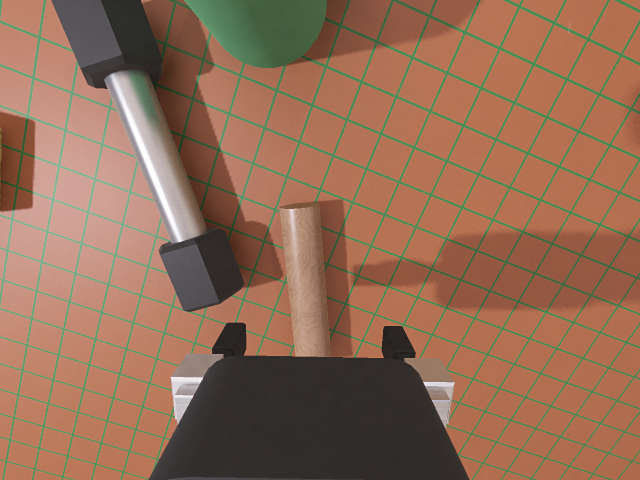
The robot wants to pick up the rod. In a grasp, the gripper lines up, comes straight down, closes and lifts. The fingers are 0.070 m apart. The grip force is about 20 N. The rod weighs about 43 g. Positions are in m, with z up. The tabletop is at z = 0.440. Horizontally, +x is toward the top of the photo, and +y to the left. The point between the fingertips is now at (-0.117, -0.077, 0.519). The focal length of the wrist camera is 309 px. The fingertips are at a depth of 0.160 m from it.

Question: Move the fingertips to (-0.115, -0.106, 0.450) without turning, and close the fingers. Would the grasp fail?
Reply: Yes
